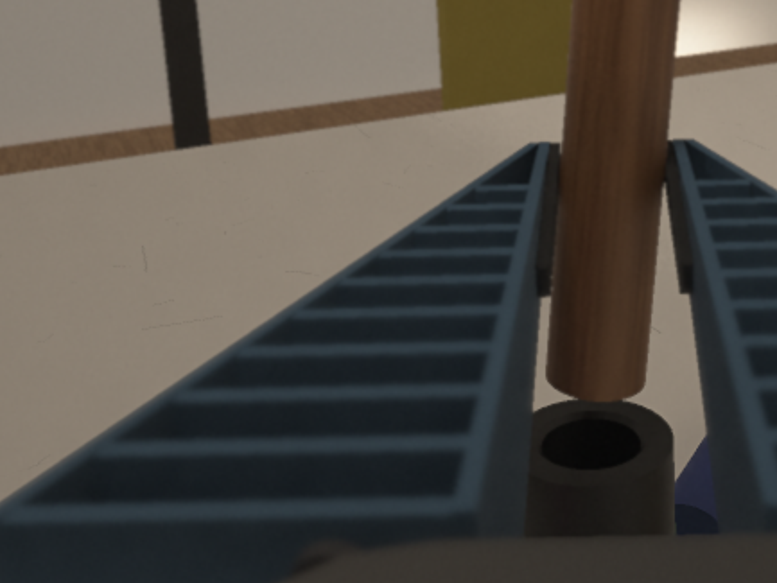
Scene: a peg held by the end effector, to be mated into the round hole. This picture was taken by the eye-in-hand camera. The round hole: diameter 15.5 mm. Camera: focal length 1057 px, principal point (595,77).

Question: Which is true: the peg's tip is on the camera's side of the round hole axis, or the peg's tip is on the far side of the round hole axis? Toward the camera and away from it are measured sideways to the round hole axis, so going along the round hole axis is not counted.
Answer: camera's side

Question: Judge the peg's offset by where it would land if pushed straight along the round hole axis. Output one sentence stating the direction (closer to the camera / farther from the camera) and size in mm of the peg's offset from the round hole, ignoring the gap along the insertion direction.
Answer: The peg is 4 mm closer to the camera.

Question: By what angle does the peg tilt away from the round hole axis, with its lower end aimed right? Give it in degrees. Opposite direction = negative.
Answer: -6

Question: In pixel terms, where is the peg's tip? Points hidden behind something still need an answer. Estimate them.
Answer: (595,376)

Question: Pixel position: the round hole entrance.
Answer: (590,438)

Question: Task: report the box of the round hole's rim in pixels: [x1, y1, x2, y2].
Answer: [541, 413, 640, 466]

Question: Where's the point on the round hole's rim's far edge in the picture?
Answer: (590,413)

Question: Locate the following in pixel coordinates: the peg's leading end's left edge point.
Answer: (545,373)

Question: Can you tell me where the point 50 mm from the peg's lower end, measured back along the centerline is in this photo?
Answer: (622,45)

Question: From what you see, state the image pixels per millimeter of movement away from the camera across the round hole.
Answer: 3.4

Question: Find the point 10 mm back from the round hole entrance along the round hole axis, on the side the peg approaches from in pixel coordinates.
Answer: (589,379)

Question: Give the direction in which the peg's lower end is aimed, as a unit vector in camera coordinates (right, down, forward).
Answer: [-0.08, 0.98, 0.19]

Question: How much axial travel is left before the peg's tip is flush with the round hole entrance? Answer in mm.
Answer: 12 mm

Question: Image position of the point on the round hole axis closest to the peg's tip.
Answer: (588,364)

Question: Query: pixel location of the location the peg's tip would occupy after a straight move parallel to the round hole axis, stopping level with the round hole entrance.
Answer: (597,452)

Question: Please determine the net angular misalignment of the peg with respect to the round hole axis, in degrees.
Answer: 6°
